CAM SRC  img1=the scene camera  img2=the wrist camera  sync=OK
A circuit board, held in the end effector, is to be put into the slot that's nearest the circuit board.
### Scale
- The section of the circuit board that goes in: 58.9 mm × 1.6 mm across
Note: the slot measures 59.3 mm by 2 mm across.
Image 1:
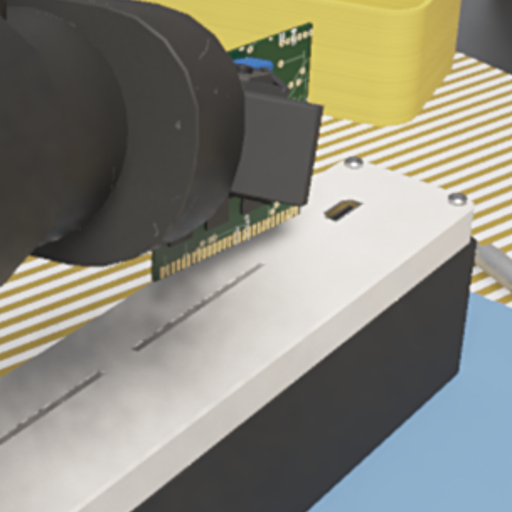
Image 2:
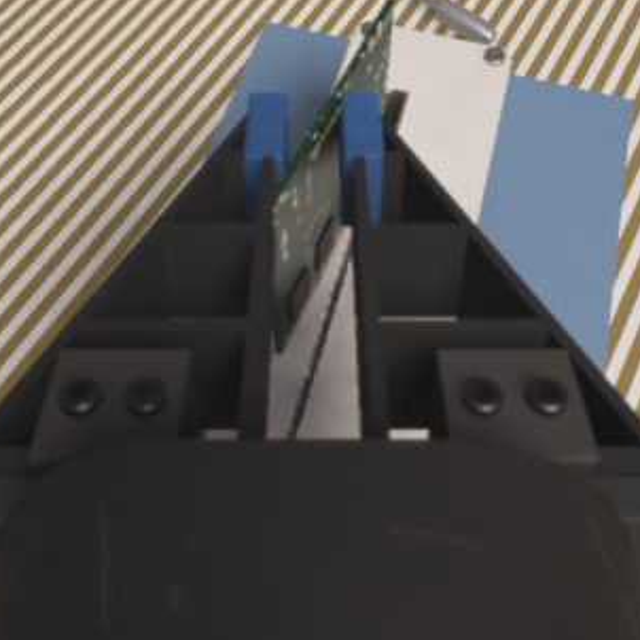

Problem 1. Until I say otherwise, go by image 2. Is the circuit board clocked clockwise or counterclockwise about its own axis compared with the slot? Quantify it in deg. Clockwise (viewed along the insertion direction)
clockwise, 9°
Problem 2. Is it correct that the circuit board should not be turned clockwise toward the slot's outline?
Yes
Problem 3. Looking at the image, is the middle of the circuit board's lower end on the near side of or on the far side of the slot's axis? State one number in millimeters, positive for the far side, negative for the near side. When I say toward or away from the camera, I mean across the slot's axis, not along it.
16
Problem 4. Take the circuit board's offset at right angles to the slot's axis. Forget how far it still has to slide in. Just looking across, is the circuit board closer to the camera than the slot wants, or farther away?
farther away
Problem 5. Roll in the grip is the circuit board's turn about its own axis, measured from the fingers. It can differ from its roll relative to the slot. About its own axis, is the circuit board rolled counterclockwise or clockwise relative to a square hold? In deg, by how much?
clockwise, 25°
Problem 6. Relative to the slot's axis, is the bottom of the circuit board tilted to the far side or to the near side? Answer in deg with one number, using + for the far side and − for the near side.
0
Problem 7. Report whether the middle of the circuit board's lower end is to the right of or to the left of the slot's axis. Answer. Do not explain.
right
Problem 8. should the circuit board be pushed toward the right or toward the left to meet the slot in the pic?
toward the left
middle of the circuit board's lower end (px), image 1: (228, 246)
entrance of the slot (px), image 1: (202, 304)
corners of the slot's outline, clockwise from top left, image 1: (133, 347), (259, 262), (264, 264), (138, 350)
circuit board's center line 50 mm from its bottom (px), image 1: (235, 88)
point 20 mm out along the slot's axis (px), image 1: (204, 243)
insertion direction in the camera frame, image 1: [-0.01, 0.88, 0.47]
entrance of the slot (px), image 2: (324, 330)
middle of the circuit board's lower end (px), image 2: (330, 253)
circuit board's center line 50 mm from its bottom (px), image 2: (332, 133)
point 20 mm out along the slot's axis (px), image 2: (324, 295)
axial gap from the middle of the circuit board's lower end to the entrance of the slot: 11 mm
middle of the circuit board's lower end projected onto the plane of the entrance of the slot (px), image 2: (330, 273)
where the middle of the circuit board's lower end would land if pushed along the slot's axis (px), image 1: (227, 278)
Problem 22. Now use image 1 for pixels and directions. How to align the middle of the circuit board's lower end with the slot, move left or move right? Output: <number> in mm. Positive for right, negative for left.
-7
